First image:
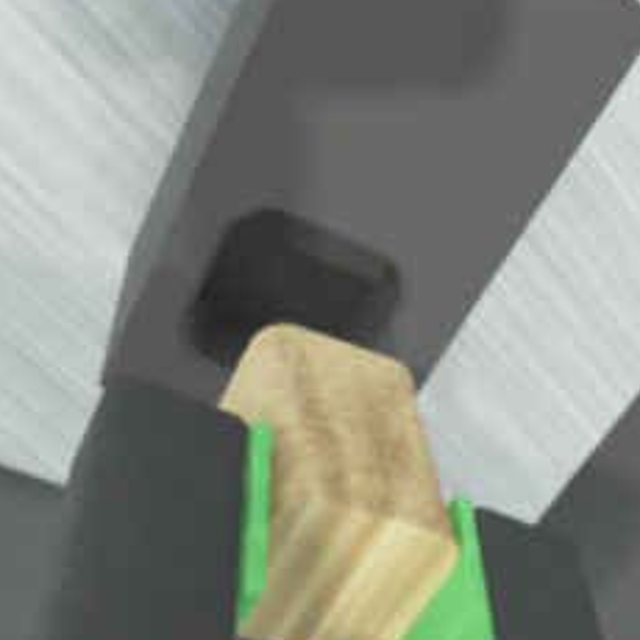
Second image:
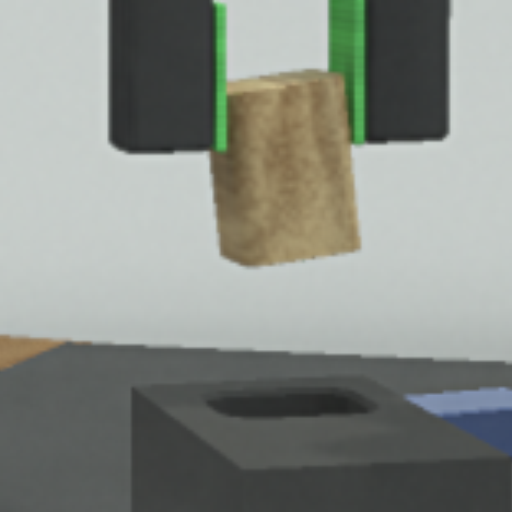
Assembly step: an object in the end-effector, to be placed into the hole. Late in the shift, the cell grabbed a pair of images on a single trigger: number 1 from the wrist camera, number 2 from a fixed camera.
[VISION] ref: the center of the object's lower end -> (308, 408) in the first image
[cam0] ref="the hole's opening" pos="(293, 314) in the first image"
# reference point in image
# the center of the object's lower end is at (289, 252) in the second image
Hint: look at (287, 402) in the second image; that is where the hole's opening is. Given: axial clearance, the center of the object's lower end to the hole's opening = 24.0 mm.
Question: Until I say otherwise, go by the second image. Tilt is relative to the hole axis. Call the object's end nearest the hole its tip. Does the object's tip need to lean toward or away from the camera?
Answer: It needs to lean toward the camera.

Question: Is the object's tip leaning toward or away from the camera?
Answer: It's leaning away from the camera.

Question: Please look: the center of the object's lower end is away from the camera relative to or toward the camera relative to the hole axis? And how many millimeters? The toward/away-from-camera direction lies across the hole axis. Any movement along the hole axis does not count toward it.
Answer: toward, 3.1 mm

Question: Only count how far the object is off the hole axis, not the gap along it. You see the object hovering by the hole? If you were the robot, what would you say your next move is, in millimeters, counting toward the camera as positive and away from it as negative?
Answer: -3.1 mm

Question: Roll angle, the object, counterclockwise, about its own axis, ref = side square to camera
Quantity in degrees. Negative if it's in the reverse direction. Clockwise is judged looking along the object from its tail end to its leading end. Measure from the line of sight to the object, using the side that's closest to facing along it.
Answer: 15

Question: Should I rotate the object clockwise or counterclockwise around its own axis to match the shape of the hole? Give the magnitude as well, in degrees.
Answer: clockwise, 1 deg
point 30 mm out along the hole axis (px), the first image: (291, 461)
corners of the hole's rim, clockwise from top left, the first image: (245, 198), (419, 276), (334, 415), (171, 350)
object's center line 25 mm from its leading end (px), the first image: (335, 573)
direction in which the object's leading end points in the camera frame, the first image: [-0.14, -0.67, 0.73]
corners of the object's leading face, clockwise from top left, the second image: (214, 254), (330, 236), (367, 250), (247, 269)
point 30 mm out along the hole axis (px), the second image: (287, 211)
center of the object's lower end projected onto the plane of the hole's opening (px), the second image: (289, 405)
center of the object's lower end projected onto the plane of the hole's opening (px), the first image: (308, 296)
